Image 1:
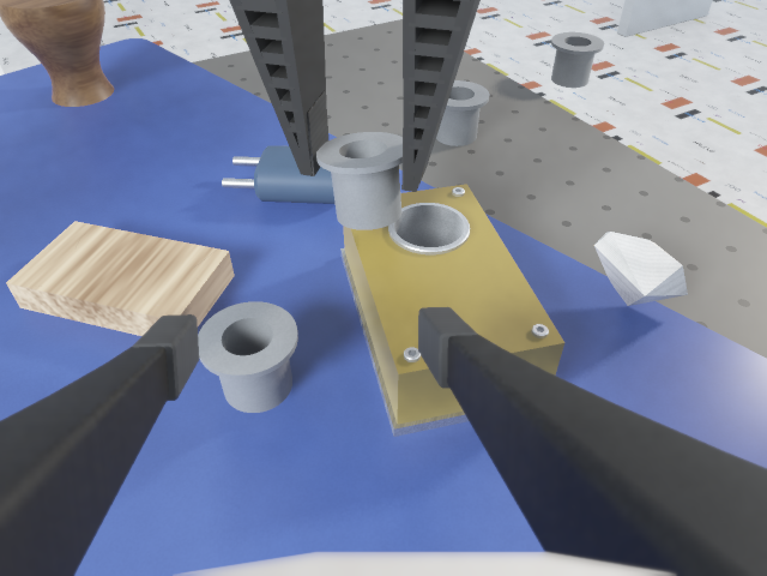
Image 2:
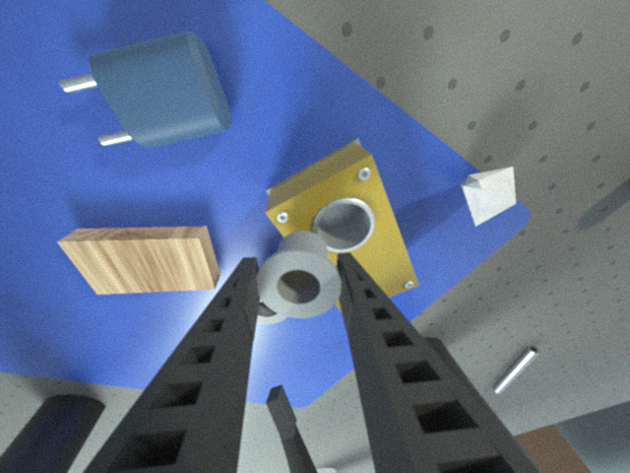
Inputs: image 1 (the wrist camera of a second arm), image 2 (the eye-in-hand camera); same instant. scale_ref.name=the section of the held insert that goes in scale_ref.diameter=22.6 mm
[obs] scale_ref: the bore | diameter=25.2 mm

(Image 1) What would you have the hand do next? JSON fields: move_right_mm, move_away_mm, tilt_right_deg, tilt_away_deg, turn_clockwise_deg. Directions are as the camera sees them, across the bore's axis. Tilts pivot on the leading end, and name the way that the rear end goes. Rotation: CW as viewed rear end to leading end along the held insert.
{"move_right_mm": 21.1, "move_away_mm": 3.3, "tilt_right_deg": 4, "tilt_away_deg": -8, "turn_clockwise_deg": 0}
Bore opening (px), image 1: (429, 225)
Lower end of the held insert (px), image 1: (369, 213)
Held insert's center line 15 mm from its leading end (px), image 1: (365, 173)
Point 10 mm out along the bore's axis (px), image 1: (430, 201)
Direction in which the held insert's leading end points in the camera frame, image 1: [0.07, 0.82, 0.57]
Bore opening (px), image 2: (344, 228)
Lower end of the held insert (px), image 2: (303, 253)
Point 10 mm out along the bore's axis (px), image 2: (349, 240)
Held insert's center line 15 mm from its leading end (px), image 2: (300, 273)
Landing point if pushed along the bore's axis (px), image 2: (302, 244)
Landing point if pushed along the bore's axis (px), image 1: (369, 230)
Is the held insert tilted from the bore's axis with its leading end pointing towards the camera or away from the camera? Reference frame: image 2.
Away
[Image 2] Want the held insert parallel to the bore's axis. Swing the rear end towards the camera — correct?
No
